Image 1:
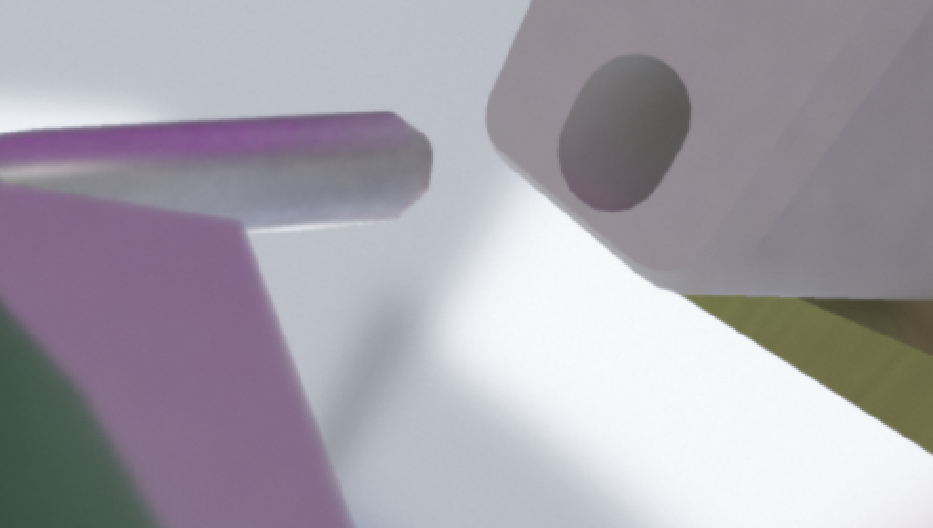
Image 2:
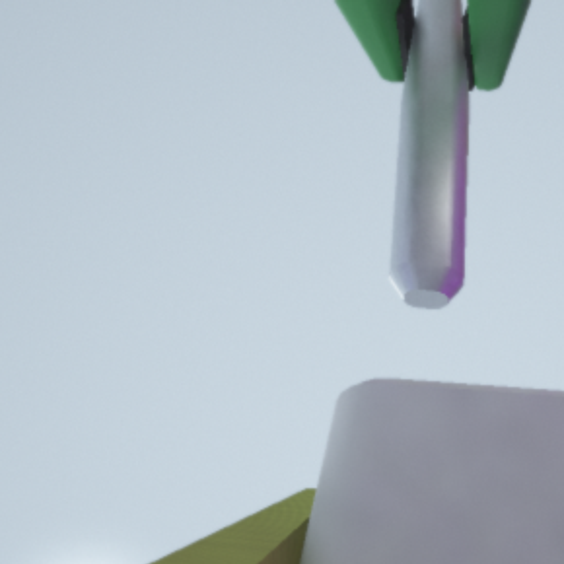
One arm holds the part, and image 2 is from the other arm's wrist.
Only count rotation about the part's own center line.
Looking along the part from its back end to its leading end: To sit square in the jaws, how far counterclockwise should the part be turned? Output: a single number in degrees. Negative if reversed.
-14.4
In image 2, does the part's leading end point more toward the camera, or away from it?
toward
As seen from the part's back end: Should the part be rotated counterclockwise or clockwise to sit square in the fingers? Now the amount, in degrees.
14.4 deg clockwise
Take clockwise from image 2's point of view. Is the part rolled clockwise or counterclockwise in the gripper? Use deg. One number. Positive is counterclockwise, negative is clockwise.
-14.4
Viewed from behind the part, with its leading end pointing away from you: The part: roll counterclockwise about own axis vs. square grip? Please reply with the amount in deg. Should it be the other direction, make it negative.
14.4
